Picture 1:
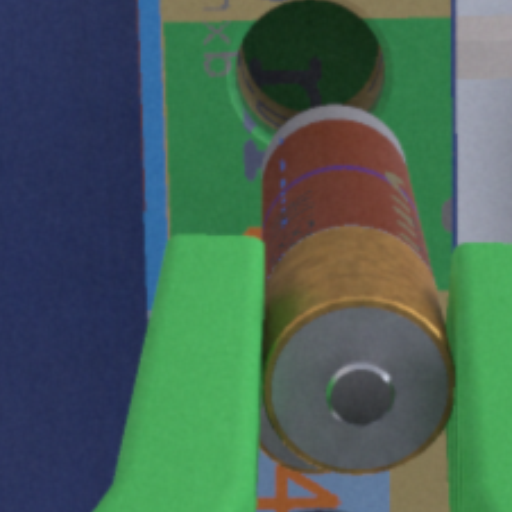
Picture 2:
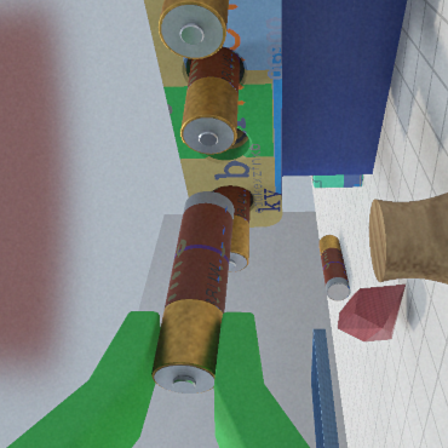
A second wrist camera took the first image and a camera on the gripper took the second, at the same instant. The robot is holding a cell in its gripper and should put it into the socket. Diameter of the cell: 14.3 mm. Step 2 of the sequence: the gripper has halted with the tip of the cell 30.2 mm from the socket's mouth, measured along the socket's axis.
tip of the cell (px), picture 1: (333,173)
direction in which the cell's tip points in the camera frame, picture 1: [-0.02, -0.29, 0.96]
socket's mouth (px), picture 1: (310,74)
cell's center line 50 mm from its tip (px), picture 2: (184,380)
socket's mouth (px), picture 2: (224,145)
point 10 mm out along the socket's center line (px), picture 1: (309,88)

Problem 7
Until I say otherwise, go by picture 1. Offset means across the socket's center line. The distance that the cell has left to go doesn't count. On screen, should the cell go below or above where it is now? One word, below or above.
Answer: above

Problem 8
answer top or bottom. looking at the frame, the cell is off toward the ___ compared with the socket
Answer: bottom
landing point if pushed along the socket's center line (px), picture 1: (331,119)
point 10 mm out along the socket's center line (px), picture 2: (222,167)

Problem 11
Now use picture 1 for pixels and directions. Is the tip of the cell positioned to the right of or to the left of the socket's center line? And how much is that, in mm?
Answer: right, 2 mm

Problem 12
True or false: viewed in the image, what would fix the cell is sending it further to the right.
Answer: False

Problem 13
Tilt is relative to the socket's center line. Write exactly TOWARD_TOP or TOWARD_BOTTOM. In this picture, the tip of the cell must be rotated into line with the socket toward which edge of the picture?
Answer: TOWARD_BOTTOM
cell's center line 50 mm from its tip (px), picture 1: (359,389)
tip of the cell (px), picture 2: (209,208)
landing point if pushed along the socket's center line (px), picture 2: (215,134)

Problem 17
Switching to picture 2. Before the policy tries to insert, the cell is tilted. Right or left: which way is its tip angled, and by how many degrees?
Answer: Right, 2 degrees

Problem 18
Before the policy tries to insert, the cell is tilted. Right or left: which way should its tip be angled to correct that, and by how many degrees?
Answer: Left, 2 degrees

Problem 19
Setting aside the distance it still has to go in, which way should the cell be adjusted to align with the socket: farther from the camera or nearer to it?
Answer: Farther

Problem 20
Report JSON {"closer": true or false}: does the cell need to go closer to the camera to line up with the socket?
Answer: {"closer": false}
